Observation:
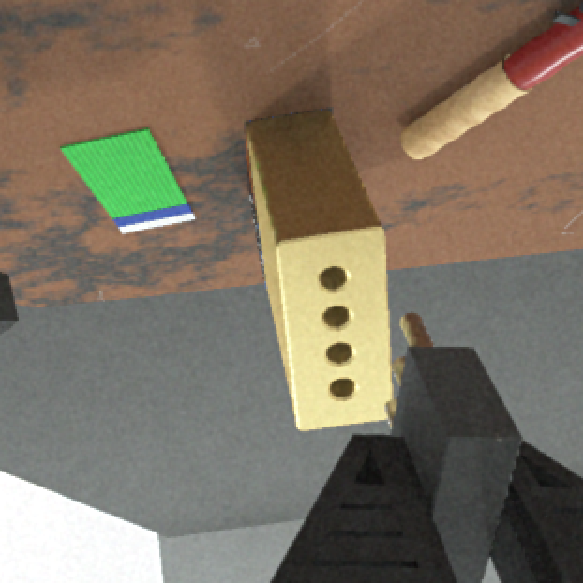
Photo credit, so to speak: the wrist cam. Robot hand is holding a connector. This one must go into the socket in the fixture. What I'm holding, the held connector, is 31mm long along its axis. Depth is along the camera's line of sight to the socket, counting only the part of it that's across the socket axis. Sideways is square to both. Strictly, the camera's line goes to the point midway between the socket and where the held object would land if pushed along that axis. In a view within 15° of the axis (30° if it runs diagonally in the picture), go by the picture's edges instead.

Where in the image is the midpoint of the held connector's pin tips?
[398, 386]
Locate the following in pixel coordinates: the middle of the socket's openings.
[338, 336]
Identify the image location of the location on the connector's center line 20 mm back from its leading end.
[434, 478]
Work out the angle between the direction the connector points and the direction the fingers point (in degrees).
1
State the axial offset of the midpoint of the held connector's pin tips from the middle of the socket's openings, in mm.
17.8
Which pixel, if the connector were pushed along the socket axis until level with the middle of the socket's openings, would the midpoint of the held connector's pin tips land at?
[372, 317]
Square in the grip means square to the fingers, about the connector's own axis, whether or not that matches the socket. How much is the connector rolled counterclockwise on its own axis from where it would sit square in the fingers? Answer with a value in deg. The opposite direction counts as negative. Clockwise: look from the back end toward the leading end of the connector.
0
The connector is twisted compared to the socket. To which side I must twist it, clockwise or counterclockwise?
Counterclockwise
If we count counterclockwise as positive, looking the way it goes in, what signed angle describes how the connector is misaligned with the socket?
-12°
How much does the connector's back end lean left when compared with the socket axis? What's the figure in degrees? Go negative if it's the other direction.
-1
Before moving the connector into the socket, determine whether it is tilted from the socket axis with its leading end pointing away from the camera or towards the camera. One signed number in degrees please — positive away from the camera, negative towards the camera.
2
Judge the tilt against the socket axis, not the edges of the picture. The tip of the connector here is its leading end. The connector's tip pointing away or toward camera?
away
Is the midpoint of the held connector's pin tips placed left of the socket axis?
no
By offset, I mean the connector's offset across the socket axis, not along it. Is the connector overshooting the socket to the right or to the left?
right
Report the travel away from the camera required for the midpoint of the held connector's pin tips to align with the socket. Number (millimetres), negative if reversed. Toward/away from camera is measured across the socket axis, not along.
1.8
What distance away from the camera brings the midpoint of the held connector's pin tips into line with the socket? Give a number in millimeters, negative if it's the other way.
1.8
